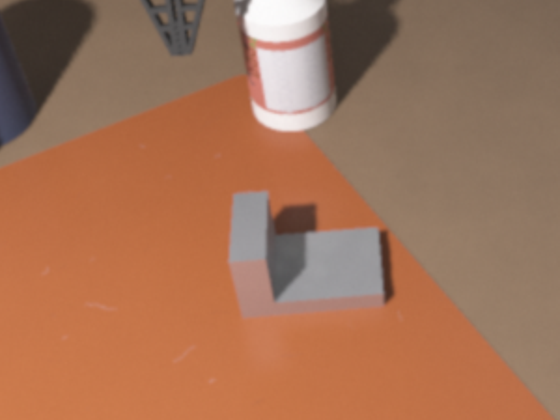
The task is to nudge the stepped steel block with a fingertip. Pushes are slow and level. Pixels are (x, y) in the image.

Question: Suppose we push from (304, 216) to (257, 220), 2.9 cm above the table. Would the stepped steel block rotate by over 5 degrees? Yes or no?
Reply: Yes
